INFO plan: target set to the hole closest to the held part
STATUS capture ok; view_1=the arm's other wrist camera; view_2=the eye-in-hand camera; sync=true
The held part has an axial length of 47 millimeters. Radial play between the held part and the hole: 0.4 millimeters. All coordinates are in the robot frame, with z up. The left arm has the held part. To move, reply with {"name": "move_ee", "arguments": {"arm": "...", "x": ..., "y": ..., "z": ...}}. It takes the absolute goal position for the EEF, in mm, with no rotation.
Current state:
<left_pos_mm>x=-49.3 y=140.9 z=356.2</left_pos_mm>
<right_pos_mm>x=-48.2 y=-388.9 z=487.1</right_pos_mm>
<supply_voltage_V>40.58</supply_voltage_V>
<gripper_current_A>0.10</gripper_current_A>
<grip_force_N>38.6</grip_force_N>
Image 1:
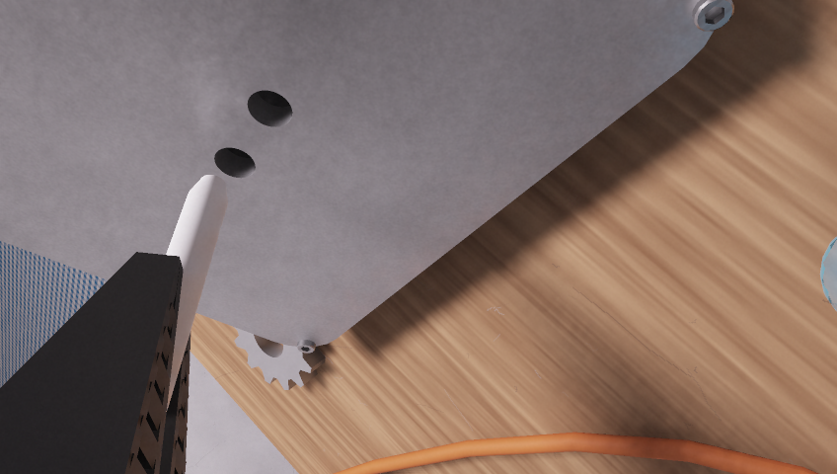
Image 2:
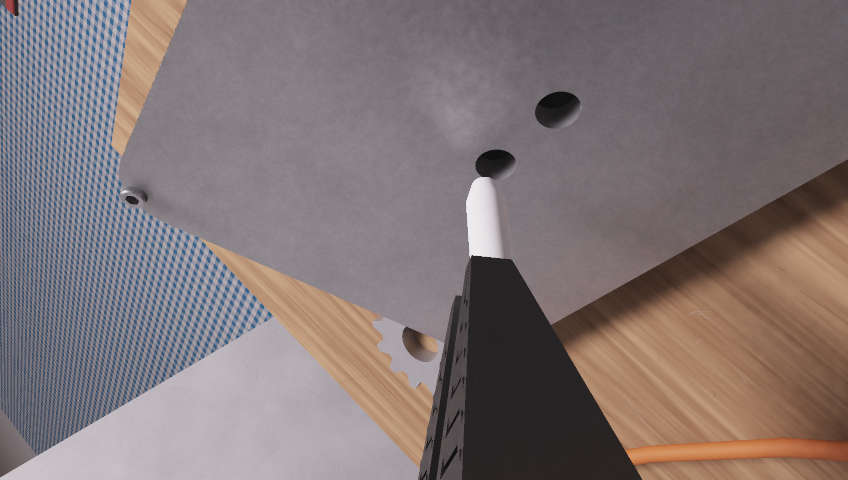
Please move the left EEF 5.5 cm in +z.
{"name": "move_ee", "arguments": {"arm": "left", "x": -49.3, "y": 140.9, "z": 411.2}}
